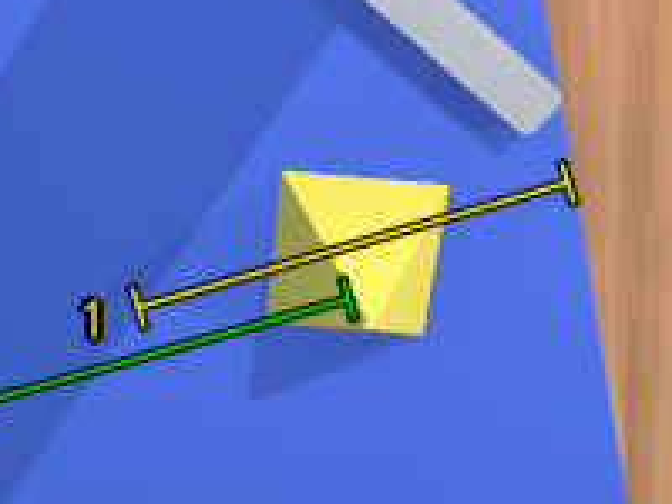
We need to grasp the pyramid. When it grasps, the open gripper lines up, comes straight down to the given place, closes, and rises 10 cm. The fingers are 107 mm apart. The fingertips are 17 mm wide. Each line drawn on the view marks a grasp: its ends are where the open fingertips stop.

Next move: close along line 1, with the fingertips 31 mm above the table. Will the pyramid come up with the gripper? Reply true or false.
false
